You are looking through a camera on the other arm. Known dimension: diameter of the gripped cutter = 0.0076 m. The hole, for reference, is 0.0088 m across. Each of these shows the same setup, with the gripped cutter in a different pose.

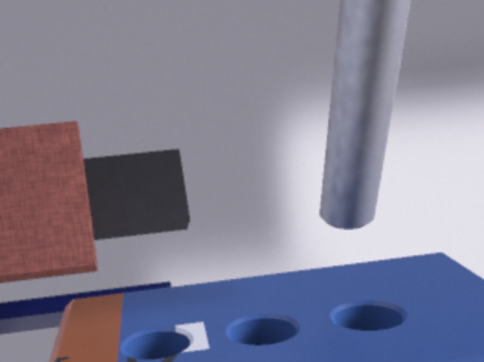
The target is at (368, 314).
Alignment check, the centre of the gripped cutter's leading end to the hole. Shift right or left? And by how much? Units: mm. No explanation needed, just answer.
right, 3.1 mm
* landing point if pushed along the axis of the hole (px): (345, 285)

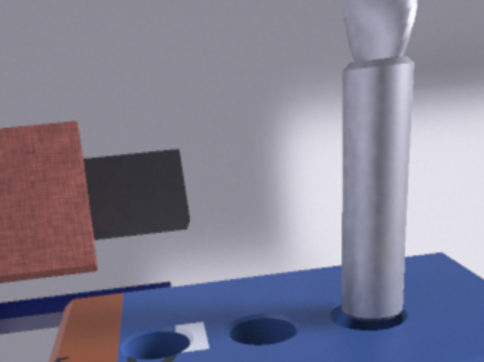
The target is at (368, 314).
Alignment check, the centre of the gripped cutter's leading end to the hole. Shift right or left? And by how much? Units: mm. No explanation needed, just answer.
left, 0.4 mm
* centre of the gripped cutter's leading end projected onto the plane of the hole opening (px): (371, 315)

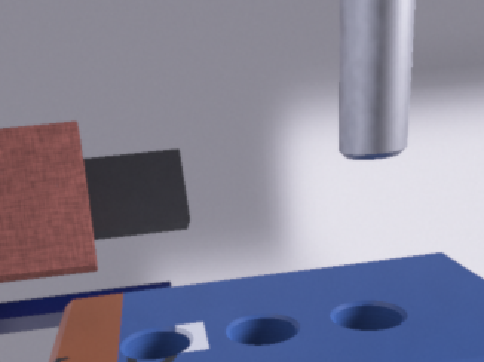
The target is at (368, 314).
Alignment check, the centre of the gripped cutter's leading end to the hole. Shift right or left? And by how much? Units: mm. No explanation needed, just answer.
0.0 mm
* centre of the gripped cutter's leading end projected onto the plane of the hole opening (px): (368, 314)

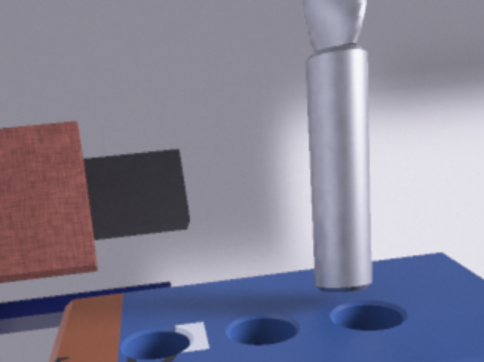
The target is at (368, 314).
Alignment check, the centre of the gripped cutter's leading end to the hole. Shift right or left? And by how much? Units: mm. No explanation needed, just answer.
right, 3.3 mm
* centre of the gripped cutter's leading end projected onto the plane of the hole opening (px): (343, 303)

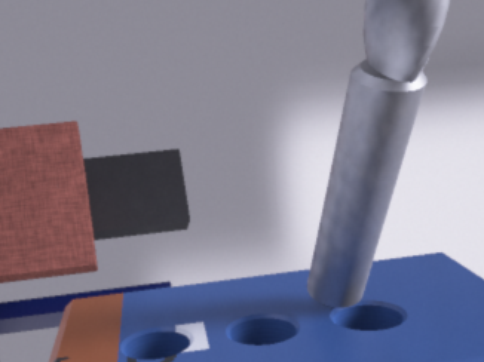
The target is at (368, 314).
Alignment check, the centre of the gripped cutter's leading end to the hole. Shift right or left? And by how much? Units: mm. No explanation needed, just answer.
right, 4.5 mm
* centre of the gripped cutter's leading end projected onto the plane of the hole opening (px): (333, 304)

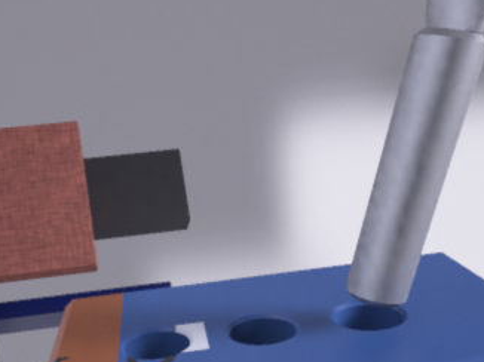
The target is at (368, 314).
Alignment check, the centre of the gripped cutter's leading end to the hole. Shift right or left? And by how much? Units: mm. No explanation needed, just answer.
left, 0.7 mm
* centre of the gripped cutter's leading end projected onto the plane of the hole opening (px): (373, 320)

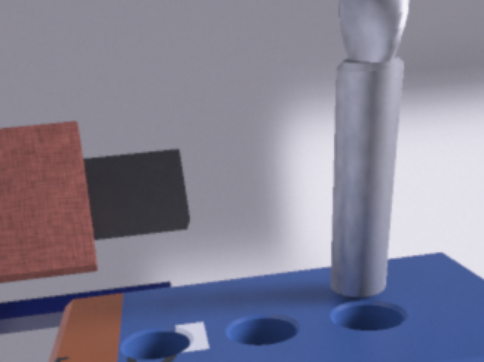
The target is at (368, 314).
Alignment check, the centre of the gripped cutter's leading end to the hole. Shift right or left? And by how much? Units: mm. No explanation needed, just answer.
right, 1.5 mm
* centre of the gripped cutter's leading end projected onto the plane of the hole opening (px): (357, 292)
